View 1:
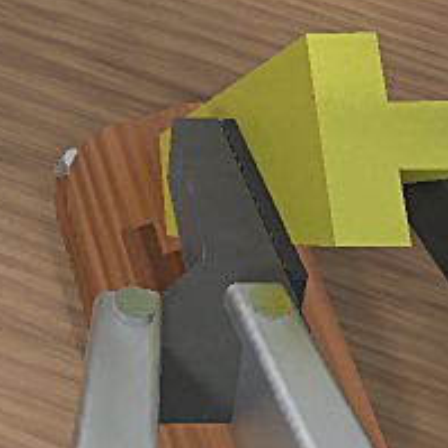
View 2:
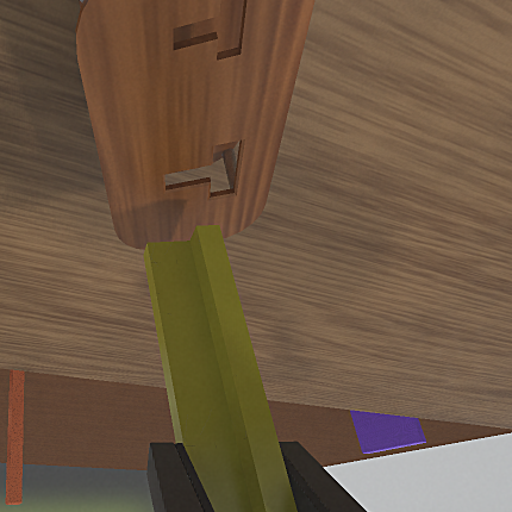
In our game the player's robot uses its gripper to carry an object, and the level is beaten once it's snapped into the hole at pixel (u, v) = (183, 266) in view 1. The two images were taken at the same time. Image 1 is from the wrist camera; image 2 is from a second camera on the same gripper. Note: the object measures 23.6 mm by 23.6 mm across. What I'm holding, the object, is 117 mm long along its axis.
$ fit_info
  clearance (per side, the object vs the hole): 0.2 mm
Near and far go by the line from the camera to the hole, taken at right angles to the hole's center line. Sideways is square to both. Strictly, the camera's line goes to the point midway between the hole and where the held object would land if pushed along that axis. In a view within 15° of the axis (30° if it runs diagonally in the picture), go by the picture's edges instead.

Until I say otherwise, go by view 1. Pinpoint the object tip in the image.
[211, 183]

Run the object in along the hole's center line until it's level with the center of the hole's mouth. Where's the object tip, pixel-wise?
[197, 187]

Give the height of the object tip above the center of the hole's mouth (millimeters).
15.2 mm

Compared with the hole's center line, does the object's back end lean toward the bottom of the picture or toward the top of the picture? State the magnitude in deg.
Down, 1 degree

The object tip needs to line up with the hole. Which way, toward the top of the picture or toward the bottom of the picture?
Down

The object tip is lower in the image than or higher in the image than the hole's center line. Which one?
Higher

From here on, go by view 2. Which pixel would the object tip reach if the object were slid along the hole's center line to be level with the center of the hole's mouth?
[171, 215]

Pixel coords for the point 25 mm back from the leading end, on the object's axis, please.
[189, 306]

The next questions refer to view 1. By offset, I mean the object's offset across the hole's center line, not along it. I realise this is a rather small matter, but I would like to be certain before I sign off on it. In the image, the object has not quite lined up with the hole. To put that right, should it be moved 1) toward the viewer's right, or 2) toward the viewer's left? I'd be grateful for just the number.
2

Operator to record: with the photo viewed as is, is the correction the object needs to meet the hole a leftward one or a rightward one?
Leftward

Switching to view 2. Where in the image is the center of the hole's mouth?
[201, 177]

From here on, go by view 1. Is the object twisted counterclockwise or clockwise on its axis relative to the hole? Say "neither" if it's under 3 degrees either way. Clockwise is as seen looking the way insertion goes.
Clockwise

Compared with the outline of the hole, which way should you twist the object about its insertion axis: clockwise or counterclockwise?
Twist it counterclockwise.

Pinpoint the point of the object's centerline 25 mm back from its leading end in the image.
[235, 178]

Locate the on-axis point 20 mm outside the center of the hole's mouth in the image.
[202, 269]

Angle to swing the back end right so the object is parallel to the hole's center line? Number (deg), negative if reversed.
3

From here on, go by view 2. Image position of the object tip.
[176, 247]

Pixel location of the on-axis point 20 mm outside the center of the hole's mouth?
[210, 223]

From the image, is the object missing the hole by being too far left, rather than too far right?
Yes
